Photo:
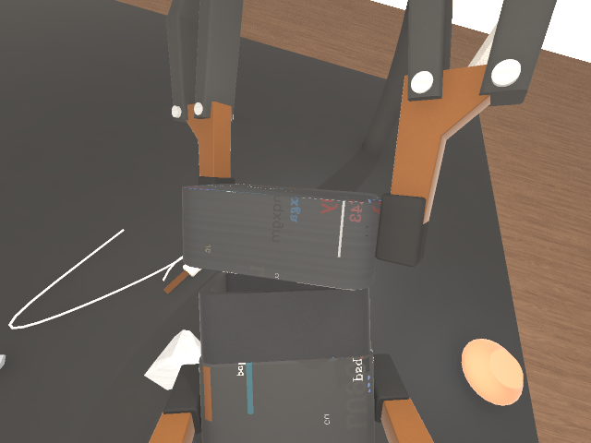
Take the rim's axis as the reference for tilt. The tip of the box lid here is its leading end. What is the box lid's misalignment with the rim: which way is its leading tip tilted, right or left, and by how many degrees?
Left, 4.6 degrees
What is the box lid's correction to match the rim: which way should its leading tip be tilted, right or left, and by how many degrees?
Right, 4.6 degrees
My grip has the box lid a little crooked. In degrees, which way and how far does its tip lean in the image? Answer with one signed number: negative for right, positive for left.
4.6°
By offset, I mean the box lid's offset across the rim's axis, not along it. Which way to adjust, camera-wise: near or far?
Far.
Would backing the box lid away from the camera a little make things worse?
No
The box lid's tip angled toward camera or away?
away
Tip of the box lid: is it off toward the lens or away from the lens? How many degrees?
Away from the lens, 8.9°
